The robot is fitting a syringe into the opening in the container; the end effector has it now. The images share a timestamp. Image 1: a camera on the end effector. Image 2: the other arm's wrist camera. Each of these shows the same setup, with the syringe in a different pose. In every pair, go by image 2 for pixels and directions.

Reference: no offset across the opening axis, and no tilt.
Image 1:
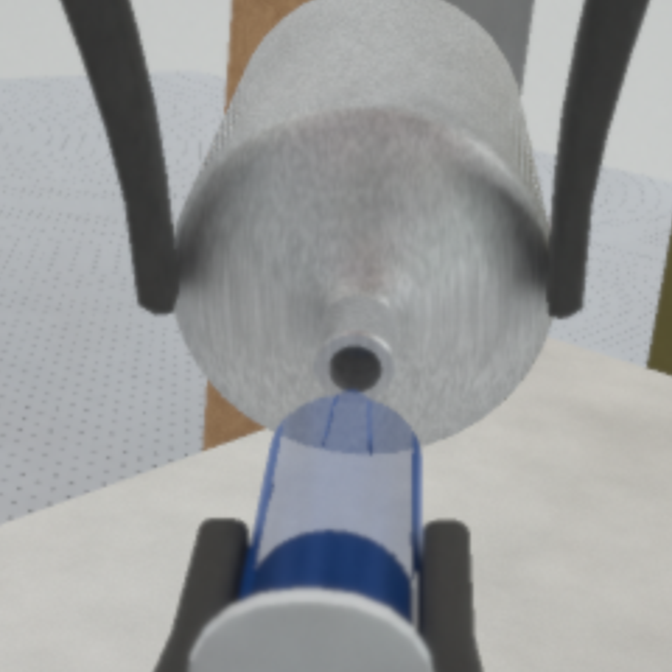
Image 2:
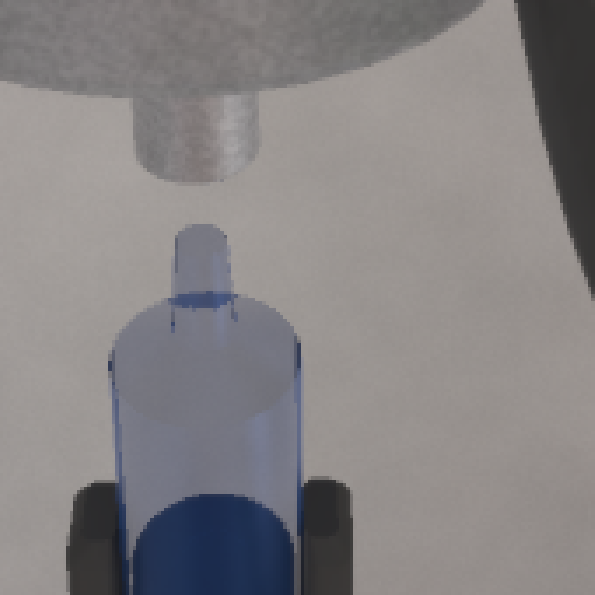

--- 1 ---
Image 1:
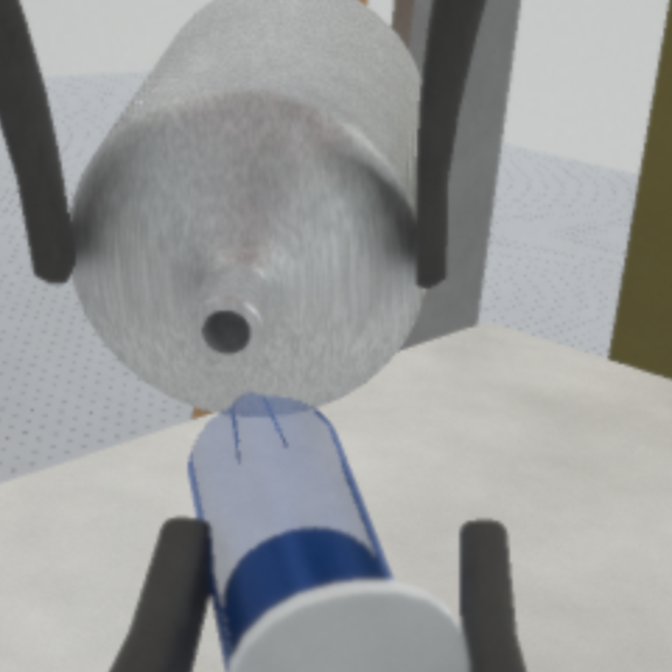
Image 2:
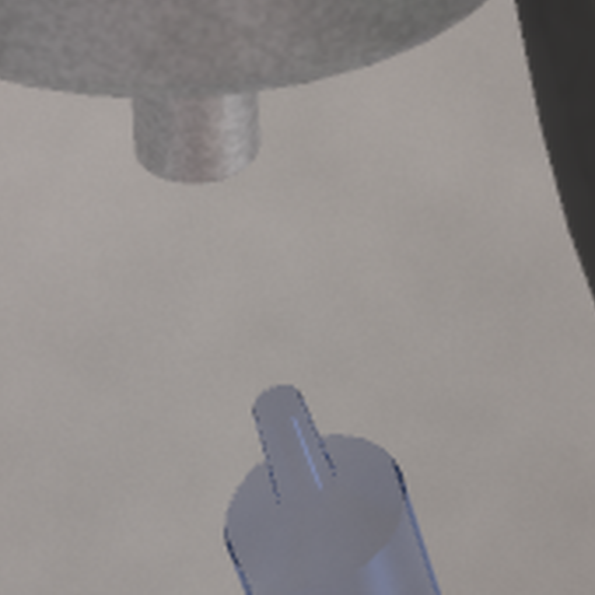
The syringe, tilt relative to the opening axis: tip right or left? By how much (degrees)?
Left, 15°
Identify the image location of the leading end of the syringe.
(277, 404)
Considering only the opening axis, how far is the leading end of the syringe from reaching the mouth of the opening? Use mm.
26.2 mm

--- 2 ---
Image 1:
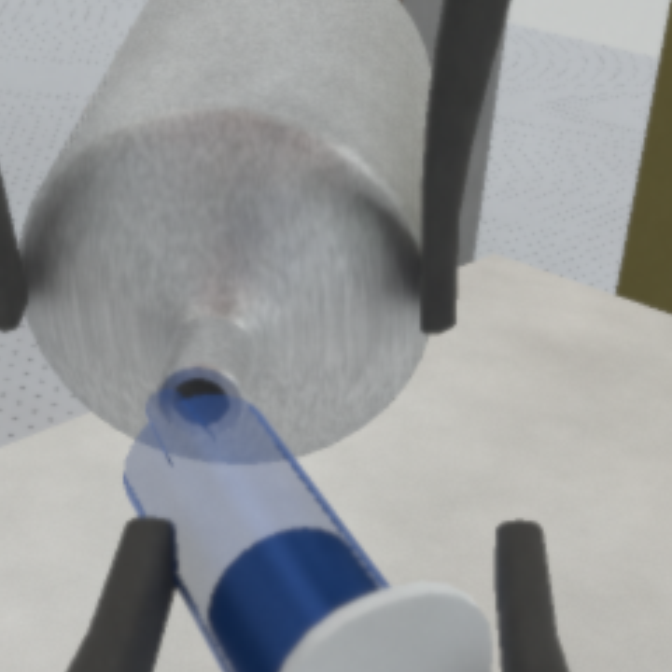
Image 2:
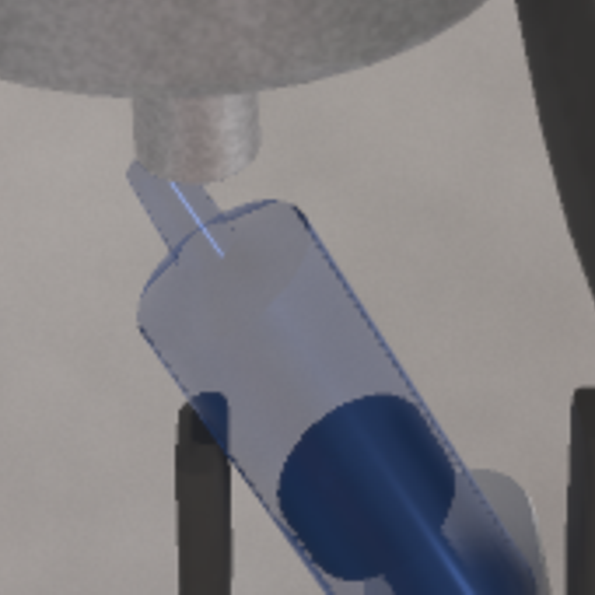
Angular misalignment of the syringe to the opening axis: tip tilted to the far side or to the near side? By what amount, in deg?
Far side, 4°
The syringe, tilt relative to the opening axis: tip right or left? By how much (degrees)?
Left, 27°
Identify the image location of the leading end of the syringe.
(149, 162)
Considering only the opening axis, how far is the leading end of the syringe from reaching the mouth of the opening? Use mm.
1.2 mm
